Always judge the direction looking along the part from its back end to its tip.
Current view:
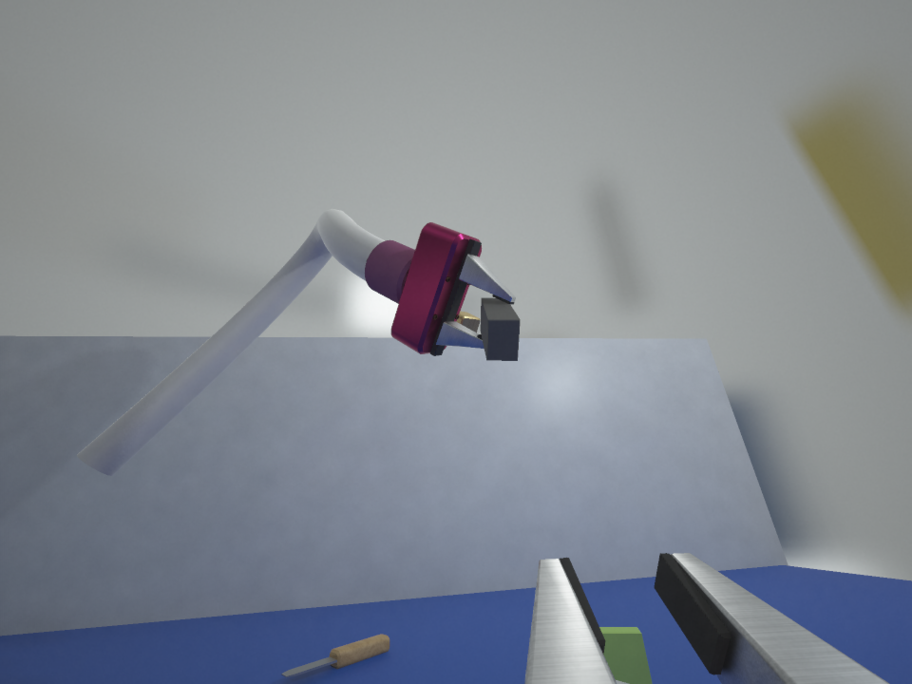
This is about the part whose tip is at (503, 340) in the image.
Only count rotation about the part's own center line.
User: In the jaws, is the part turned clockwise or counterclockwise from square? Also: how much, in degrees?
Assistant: clockwise, 19.1°
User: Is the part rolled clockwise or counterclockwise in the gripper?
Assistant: clockwise
